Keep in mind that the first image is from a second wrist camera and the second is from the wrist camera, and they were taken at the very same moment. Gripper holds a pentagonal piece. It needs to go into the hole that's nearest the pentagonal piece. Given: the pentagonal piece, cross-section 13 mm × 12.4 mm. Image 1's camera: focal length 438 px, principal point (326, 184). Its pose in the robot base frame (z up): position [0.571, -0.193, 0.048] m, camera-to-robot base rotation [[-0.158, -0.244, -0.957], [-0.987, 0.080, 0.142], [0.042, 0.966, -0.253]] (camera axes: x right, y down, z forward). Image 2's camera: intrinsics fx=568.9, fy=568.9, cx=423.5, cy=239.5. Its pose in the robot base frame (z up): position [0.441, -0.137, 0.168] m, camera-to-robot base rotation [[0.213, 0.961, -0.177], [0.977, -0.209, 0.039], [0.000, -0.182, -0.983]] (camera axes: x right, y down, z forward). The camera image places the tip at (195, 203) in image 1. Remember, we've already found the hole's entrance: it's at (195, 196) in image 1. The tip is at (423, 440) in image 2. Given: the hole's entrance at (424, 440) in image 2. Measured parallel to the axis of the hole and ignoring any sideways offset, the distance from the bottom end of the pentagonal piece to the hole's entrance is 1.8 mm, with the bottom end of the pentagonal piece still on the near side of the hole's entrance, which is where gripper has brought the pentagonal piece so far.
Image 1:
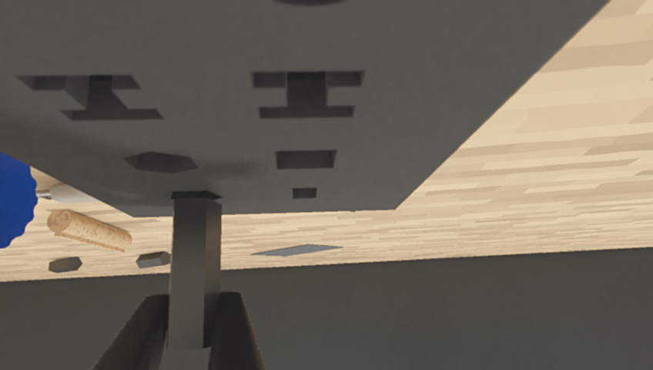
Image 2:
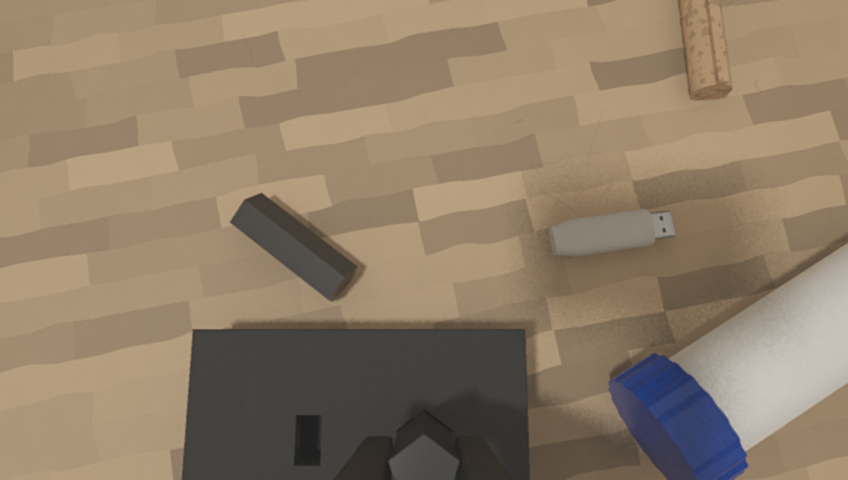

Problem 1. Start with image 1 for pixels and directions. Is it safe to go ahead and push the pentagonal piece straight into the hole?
Yes. It's lined up and straight, so push it straight in.
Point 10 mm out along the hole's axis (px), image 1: (194, 233)
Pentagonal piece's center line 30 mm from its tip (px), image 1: (191, 321)
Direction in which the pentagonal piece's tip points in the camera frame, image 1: [-0.04, -0.97, 0.25]
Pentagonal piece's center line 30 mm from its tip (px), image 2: (424, 466)
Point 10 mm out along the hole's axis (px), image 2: (424, 447)
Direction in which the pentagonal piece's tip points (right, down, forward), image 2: [0.00, 0.18, 0.98]
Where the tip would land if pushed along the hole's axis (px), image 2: (423, 439)
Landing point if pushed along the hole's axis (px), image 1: (196, 196)

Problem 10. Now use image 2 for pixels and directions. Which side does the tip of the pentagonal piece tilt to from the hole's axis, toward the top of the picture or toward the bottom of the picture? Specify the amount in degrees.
0.0°
